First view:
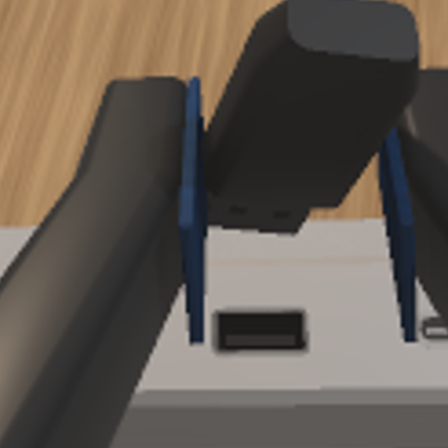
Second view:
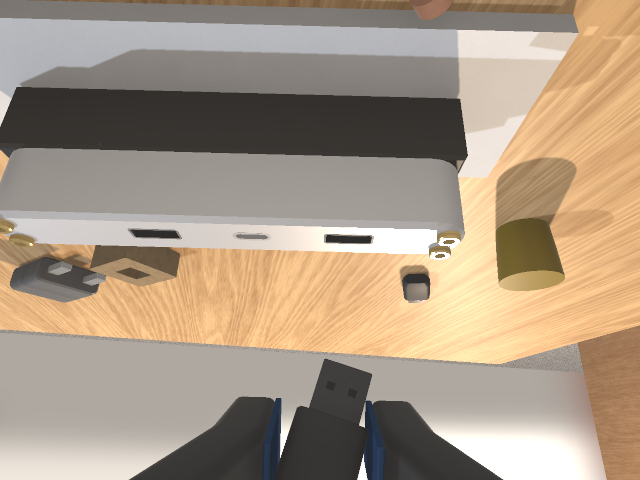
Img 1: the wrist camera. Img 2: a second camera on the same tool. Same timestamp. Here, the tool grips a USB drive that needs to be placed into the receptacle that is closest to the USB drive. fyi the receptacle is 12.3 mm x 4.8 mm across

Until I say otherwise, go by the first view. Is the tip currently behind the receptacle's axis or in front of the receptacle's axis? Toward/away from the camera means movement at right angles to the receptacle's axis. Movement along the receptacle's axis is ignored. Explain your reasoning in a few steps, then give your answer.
The first view: tip at [247, 212], receptacle at [260, 331]
The second view: tip at [347, 367], receptacle at [348, 239]
Let g be the gap along the axis, d the offset away from the first view's camera, and s the offset to the right in the first view
s ≈ 0.3 mm
In the first view it looks 12.5 mm out along the axis: 0.33 g + 0.94 d = 12.5
In the second view it looks 31.1 mm out along the axis: 0.91 g + 0.42 d + 0.01 s = 31.1
Solving: g = 33.5 mm, d = 1.6 mm
Final answer: behind

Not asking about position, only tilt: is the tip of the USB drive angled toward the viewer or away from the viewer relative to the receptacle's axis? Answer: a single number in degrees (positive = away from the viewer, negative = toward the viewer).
3

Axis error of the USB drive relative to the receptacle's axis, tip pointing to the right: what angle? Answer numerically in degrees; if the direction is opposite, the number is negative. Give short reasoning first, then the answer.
Tip at [247, 212]
30 mm back along its center line: [313, 95]
If it were straight, that would be at [232, 87]
The difference has a component of 79.5 px to the right
At about 9.42 px/mm, that's 79.5 / 9.42 = 8.4 mm
Its rear end leans asin(8.4 / 30) = 16° that way, so its tip points to the left
Final answer: -16

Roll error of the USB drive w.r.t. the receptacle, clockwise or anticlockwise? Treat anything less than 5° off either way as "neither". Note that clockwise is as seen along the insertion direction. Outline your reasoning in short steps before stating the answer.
Across its tip, its midline runs from [199, 207] to [295, 217]
Matched to the receptacle, that would run from [199, 207] to [295, 217]
So it's rolled about 0°
Final answer: neither
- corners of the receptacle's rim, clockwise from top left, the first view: [215, 313], [303, 312], [305, 349], [216, 350]
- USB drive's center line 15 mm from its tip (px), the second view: [329, 431]
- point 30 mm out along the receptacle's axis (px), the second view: [348, 351]
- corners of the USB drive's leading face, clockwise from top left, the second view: [324, 357], [372, 373], [370, 376], [324, 361]
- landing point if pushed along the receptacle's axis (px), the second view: [347, 241]
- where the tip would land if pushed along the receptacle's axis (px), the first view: [260, 319]

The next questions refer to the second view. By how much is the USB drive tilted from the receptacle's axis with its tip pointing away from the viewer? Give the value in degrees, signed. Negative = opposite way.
2
